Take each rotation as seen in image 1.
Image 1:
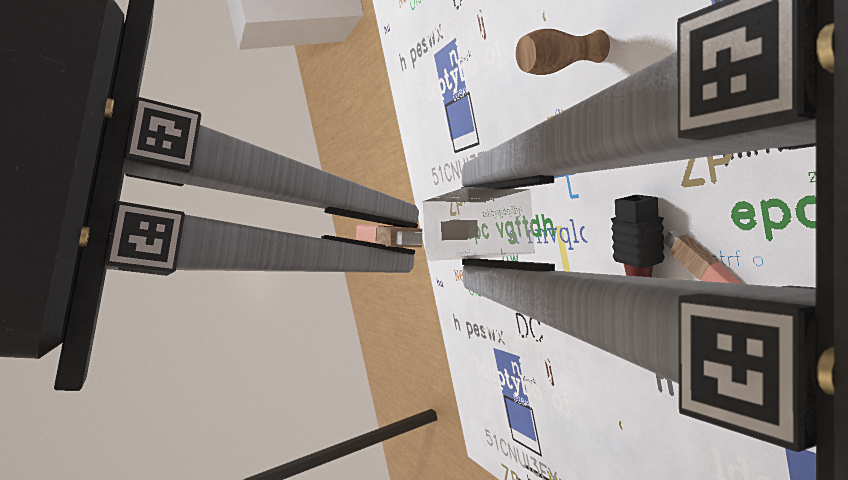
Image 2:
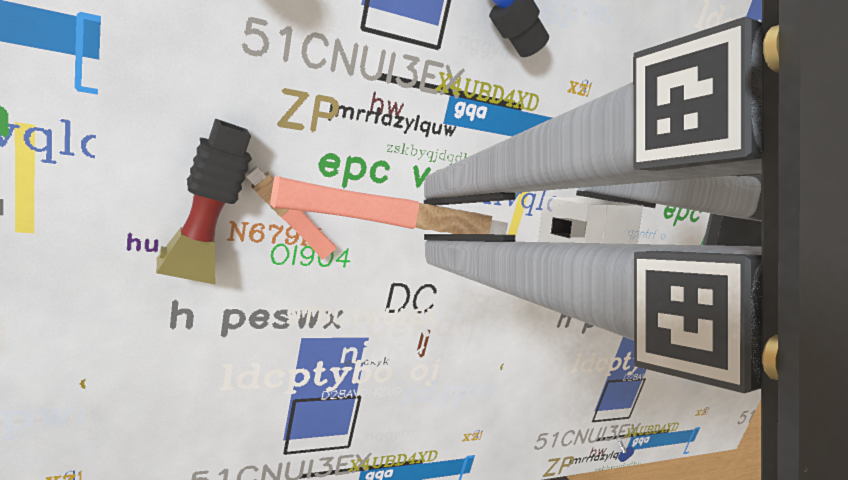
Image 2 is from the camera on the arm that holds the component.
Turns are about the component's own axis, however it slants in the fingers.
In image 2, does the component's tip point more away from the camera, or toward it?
away

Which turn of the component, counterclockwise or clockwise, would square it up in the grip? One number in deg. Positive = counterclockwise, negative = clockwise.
-7
